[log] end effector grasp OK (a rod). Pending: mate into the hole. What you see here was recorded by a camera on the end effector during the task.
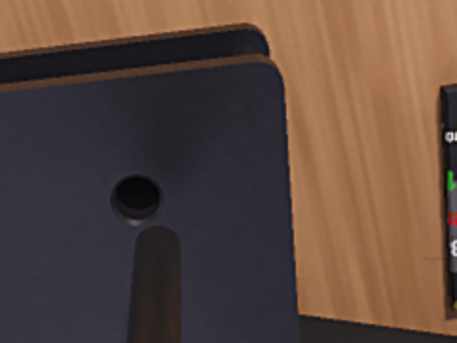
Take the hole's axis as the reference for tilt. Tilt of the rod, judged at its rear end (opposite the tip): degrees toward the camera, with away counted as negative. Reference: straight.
-3°
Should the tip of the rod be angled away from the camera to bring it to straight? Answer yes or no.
yes
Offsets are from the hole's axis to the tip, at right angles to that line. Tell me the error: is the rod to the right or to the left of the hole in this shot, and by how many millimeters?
To the right, 4.3 millimeters
